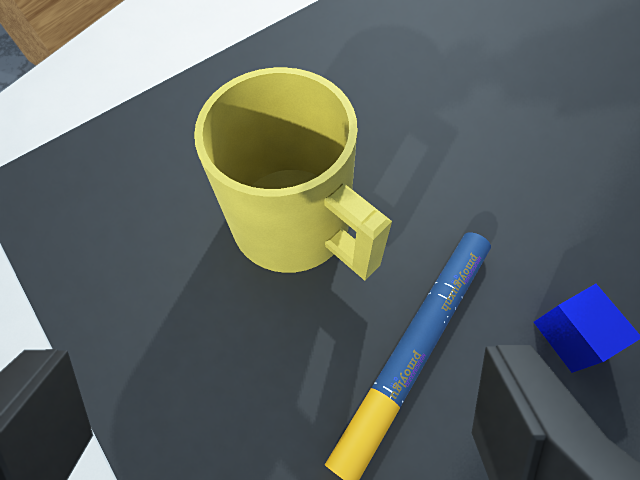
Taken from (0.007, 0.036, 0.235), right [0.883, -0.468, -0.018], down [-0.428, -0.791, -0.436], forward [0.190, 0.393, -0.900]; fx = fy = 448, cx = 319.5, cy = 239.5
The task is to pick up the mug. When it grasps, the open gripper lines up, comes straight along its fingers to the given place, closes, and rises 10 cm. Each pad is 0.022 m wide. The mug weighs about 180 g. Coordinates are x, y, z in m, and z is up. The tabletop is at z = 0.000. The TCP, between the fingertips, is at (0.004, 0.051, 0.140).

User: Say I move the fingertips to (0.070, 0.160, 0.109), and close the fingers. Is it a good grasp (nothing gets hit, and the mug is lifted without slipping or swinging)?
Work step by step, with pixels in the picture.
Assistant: Open fingertips: (215, 61) and (420, 57)
Their height above the table: 0.109 m
Way in: clear.
Between the pads: nothing. They close 0.024 m to the side of it.
Answer: No

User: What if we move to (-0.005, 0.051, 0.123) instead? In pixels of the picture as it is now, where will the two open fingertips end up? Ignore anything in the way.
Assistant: (81, 422) and (423, 419)
